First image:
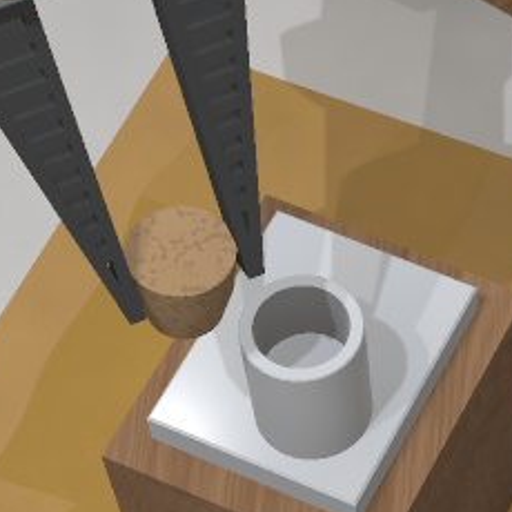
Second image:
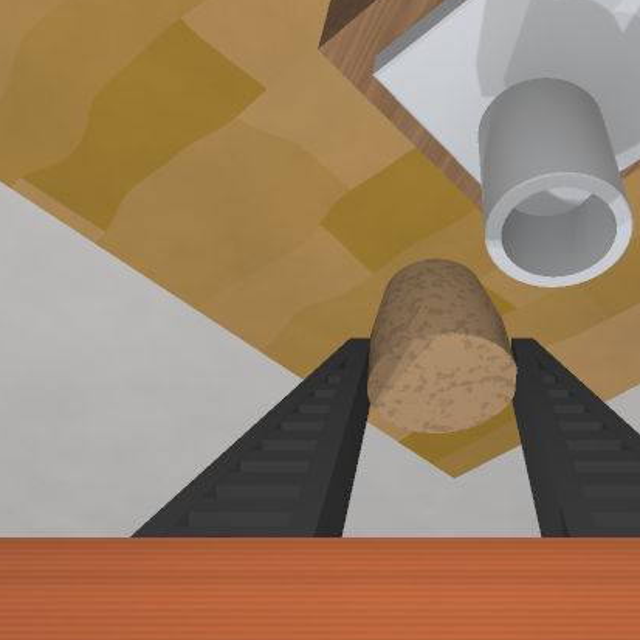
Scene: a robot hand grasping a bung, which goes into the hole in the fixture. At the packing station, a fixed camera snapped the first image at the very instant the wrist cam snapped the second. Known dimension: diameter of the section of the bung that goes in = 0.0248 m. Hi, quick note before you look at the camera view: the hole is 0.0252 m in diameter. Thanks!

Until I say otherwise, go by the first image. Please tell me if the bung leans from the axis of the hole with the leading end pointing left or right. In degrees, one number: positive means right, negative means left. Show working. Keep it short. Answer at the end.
Leading end at (185, 307)
20 mm back along its center line: (180, 257)
If it were straight, that would be at (173, 259)
The difference has a component of 7.2 px right
At about 4.29 px/mm, that's 7.2 / 4.29 = 1.7 mm
Its back end leans asin(1.7 / 20) = 5° that way, so its leading end points left
Answer: -5
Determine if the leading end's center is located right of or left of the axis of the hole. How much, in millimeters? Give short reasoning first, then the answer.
Leading end at (185, 307), hole at (301, 326)
Gap along the axis ≈ 22.5 mm
Pushed straight in, it lands at (197, 356)
Its miss has a component of 107.9 px left
Scale that way ≈ 3.96 px/mm
Offset = 107.9 / 3.96 = 27.2 mm
Answer: left, 27.2 mm
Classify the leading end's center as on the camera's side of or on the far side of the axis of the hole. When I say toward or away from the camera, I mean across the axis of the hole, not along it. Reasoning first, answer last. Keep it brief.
The first image: leading end at (185, 307), hole at (301, 326)
The second image: leading end at (433, 295), hole at (558, 234)
Let g be the gap along the axis, d the offset away from the first image's camera, and s the offset to the right in the first image
s ≈ -27.3 mm
In the first image it looks 8.7 mm out along the axis: 0.55 g + 0.84 d + 0.04 s = 8.7
In the second image it looks 7.4 mm out along the axis: 0.64 g - 0.69 d + 0.34 s = 7.4
Solving: g = 22.6 mm, d = -3.2 mm
Answer: camera's side
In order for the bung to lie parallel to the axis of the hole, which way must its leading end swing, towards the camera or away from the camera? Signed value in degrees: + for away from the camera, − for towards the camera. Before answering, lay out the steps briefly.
Leading end at (185, 307)
20 mm back along its center line: (180, 257)
If it were straight, that would be at (173, 259)
The difference has a component of 1.3 px away from the camera
At about 3.5 px/mm, that's 1.3 / 3.5 = 0.4 mm
Its back end leans asin(0.4 / 20) = 1° that way, so its leading end points towards the camera
Answer: +1
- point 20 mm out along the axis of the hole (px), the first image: (294, 282)
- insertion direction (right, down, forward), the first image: [0.01, 0.46, 0.89]
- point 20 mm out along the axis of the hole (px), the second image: (570, 298)
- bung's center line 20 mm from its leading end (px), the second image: (442, 374)
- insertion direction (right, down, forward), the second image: [0.00, -0.65, 0.76]
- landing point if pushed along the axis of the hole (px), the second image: (433, 223)
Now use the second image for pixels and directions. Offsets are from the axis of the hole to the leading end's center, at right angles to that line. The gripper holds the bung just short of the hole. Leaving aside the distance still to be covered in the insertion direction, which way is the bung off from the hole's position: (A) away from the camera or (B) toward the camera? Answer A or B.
B
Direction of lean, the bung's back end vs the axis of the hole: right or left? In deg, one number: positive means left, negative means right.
-5
